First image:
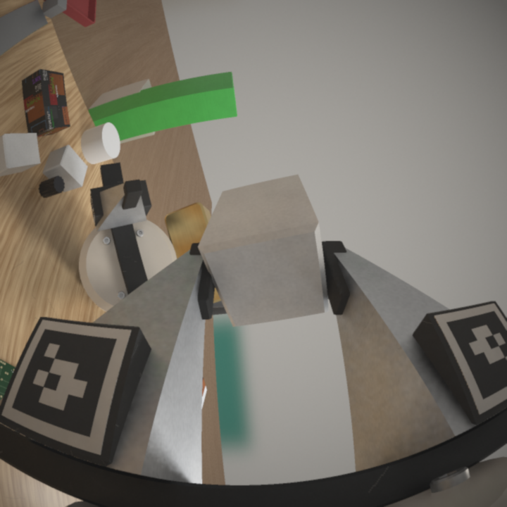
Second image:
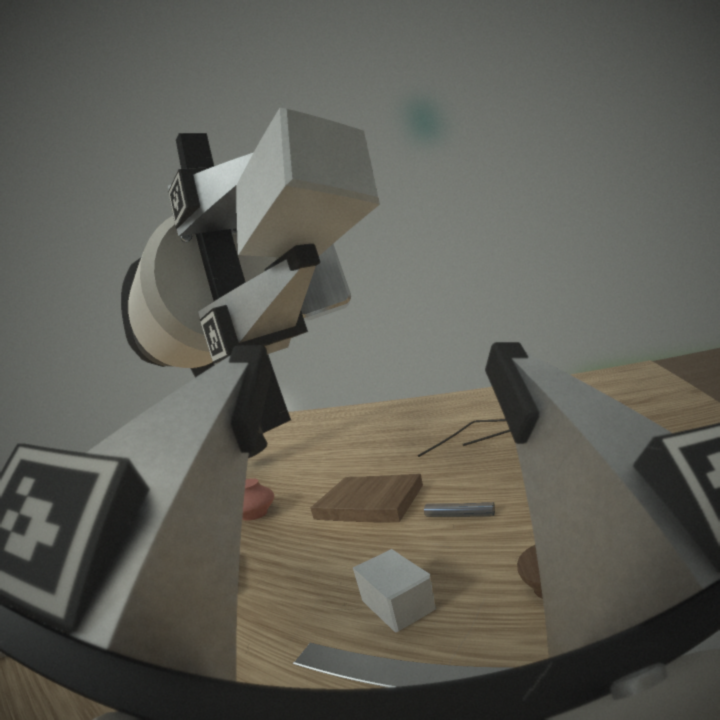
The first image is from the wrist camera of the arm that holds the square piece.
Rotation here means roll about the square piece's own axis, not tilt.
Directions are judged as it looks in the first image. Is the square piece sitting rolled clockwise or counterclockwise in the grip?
Counterclockwise
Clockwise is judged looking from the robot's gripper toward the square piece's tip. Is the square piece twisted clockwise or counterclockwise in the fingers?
Counterclockwise
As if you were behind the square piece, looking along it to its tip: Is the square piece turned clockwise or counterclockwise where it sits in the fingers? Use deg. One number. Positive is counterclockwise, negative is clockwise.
14
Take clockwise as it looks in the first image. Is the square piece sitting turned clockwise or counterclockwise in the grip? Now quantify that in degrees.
Counterclockwise, 14°
